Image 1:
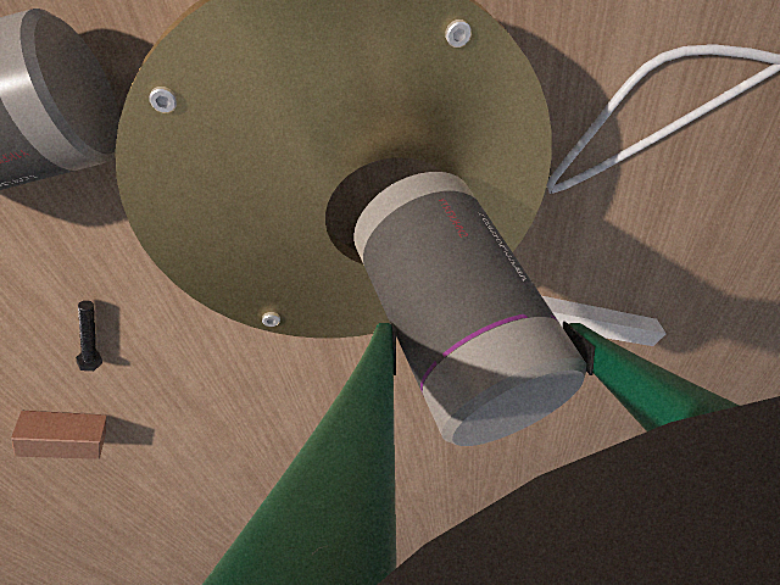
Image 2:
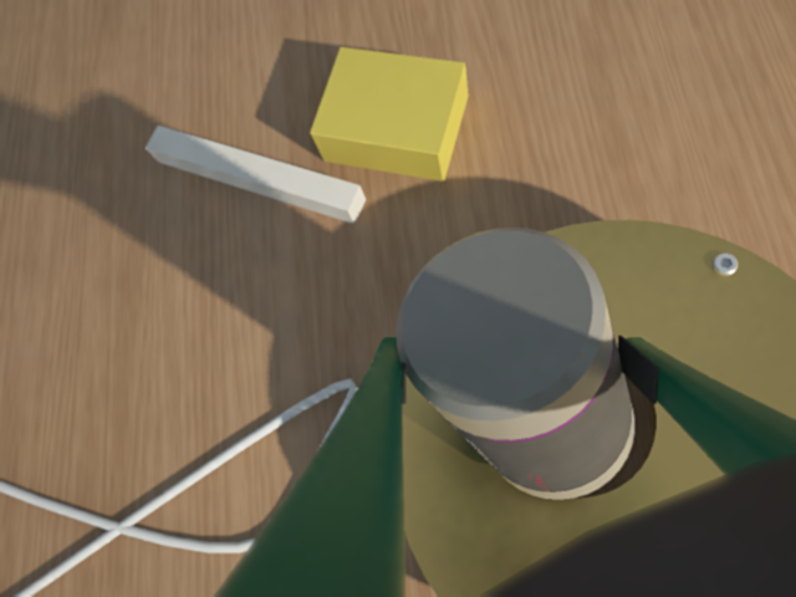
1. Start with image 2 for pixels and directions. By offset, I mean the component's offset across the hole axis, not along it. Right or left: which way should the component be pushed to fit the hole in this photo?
It should be pushed to the right.

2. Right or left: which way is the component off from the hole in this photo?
It's off to the left.

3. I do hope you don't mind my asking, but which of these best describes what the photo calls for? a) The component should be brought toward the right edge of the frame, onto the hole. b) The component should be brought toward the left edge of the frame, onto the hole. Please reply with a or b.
a

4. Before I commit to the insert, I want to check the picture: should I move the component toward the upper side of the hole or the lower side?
Move it toward the upper side in the picture.

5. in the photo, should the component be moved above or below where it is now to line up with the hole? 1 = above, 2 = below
1

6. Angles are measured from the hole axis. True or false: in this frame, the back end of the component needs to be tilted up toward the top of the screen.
False

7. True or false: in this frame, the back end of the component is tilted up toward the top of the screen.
True

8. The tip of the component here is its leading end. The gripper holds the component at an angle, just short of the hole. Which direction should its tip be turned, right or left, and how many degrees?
Left, 12 degrees
